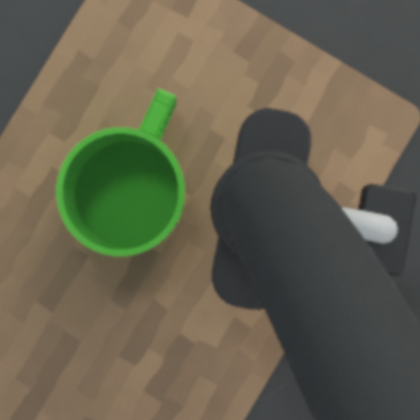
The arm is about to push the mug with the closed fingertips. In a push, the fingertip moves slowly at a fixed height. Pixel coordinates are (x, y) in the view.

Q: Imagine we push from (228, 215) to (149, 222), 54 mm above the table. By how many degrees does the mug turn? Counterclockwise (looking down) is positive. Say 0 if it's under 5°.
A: -18
